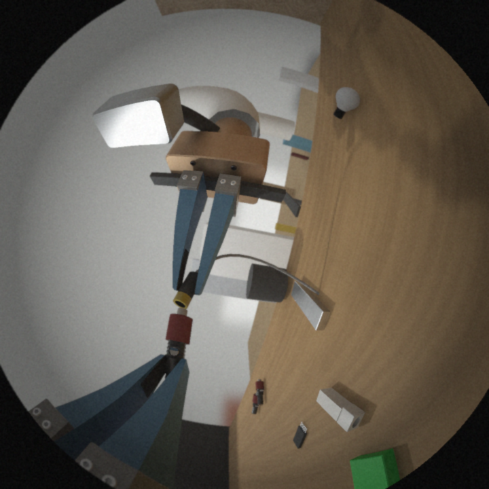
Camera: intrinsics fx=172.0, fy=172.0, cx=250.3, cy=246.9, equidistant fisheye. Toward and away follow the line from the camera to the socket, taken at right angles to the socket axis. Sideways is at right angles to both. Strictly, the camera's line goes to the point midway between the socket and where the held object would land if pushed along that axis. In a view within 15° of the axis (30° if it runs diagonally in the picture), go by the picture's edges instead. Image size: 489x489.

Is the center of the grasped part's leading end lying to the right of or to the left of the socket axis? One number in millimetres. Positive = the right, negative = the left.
+3.3
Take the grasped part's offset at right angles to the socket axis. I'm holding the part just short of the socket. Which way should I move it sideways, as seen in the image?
Left.
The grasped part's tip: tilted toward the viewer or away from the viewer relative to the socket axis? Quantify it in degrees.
toward, 5 deg
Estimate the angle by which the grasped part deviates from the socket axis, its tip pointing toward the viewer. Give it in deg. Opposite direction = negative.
+5
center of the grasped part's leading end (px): (182, 309)
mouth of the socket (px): (180, 304)
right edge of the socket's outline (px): (185, 307)
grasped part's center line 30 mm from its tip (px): (176, 352)
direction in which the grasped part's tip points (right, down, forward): [0.01, -0.77, 0.63]
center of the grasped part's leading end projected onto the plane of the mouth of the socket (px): (184, 306)
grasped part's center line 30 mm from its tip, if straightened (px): (164, 347)
